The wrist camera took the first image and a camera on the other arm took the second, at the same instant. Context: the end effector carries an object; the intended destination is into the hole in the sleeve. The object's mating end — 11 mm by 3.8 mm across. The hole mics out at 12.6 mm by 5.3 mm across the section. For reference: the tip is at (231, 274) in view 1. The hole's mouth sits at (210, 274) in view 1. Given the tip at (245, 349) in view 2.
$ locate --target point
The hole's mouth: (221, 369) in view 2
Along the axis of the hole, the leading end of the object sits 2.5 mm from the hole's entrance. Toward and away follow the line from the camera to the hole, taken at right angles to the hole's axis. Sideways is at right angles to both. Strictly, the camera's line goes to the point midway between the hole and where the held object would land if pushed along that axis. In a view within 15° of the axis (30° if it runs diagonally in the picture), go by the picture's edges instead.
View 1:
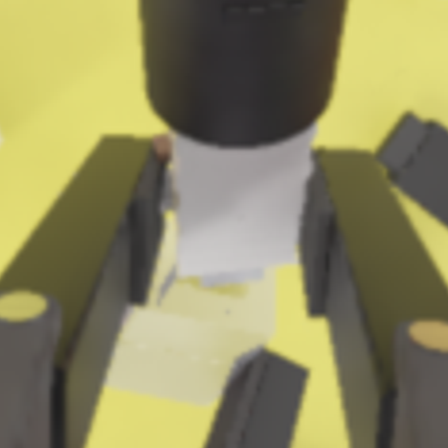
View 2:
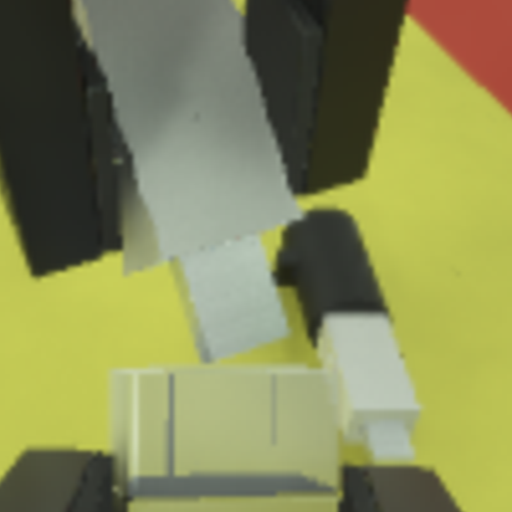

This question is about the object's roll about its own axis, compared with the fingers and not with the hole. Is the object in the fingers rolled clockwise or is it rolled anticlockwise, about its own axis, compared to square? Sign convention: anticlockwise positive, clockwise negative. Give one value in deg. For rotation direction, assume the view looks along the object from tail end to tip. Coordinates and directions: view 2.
+11
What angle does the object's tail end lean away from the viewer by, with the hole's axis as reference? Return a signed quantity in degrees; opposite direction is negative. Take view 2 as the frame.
-3
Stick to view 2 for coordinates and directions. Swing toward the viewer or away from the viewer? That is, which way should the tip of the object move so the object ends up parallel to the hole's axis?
Toward
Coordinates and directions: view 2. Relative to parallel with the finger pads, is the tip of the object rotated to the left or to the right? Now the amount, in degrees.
0°
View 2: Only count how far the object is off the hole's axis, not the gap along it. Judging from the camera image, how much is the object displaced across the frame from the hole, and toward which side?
3.0 mm toward the right
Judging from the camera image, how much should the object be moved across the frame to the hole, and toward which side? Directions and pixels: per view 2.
3.0 mm toward the left
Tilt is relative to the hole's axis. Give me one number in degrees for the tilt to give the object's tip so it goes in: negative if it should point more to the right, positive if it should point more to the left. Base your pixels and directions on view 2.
+18°
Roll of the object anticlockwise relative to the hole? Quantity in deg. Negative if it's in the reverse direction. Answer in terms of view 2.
+11
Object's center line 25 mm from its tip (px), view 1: (234, 193)
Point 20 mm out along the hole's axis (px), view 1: (249, 219)
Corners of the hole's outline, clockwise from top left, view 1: (178, 253), (244, 268), (243, 295), (176, 281)
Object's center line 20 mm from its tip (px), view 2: (196, 193)
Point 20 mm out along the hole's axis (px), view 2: (221, 206)
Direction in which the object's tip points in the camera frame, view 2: [0.31, 0.95, 0.04]
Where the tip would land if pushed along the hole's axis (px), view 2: (245, 369)
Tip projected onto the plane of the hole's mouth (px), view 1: (226, 280)
